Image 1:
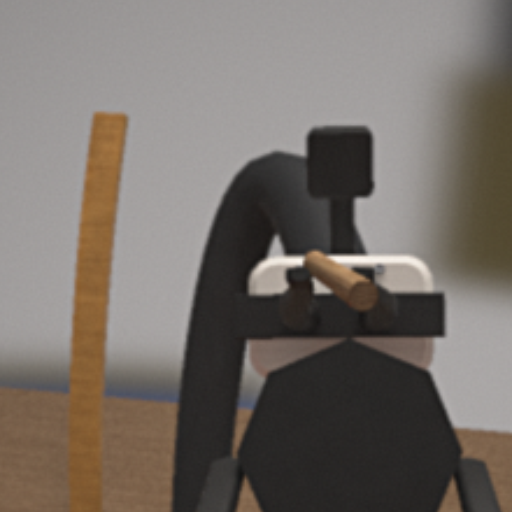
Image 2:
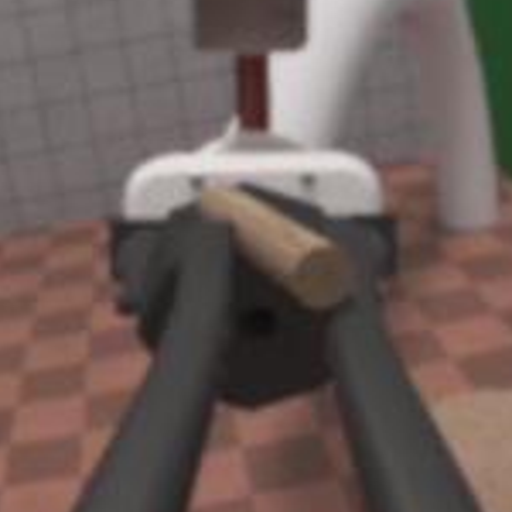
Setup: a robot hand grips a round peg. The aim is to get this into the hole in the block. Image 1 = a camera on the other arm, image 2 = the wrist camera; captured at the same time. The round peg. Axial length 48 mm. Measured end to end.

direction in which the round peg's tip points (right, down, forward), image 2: [-0.28, -0.13, 0.95]
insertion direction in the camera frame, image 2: [-0.02, -0.49, 0.87]
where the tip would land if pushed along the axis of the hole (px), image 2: x=221, y=177
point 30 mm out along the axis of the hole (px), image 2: x=263, y=436

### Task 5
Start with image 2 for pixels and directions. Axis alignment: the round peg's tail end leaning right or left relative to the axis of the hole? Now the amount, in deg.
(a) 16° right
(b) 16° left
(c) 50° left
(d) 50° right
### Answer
a

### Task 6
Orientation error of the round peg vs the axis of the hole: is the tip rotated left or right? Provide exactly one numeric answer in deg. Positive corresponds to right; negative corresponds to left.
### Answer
-16
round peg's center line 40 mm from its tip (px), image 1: x=321, y=267
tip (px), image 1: x=363, y=295

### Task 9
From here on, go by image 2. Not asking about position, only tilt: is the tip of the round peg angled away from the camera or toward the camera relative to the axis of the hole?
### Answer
away

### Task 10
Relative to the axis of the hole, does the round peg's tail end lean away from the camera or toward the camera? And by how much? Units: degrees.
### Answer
toward, 22°
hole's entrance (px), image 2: x=259, y=323

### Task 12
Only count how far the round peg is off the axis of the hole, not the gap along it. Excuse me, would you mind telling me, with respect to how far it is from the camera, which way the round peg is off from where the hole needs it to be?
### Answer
Too near the camera
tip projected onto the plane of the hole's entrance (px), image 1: x=364, y=288
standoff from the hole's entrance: 0.93 cm
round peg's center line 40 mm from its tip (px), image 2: x=300, y=260
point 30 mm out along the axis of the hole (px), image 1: x=338, y=426
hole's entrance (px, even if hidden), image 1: x=338, y=432
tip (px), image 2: x=220, y=206

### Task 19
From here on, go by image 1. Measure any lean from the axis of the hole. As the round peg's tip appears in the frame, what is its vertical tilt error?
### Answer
Tip tilted down

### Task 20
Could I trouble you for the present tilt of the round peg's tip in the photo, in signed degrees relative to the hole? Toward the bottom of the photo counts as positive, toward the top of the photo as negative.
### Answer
+21°

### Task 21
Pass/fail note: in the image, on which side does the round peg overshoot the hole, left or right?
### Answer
Right

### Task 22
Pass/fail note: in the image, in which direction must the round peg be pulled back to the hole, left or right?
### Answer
Left
